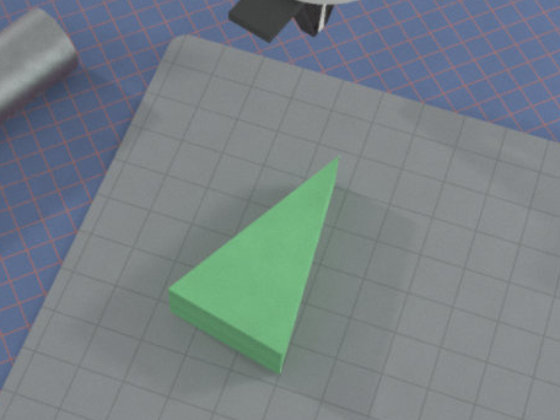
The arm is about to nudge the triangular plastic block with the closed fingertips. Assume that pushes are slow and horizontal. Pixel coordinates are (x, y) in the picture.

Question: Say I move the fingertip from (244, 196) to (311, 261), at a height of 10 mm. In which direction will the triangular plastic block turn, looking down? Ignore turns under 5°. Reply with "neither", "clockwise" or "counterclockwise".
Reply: clockwise
